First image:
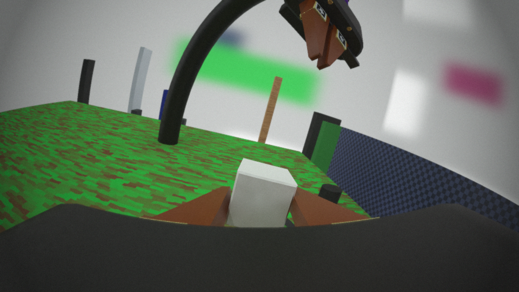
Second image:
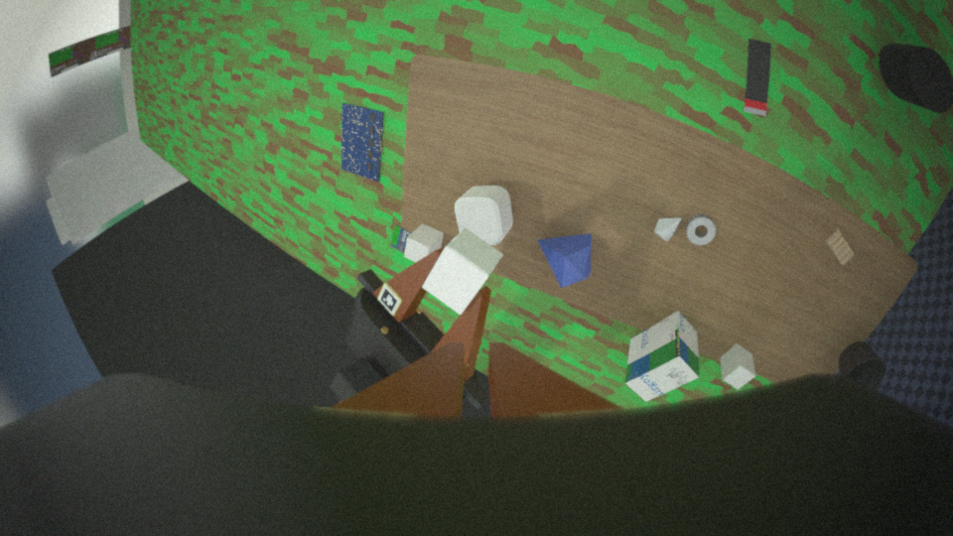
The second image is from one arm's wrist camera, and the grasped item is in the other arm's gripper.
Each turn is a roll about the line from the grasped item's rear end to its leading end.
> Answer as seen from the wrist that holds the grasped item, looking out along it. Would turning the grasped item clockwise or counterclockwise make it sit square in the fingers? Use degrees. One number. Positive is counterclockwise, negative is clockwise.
+15

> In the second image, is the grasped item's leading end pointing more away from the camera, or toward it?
Toward

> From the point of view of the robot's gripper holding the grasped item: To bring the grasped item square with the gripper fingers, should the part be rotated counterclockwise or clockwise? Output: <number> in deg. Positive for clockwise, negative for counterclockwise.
-15

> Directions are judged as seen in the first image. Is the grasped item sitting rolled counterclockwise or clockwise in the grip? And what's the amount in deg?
Clockwise, 15°

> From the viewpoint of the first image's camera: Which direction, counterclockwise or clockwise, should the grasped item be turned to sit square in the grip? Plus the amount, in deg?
Counterclockwise, 15°

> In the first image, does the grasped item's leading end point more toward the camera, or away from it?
Away
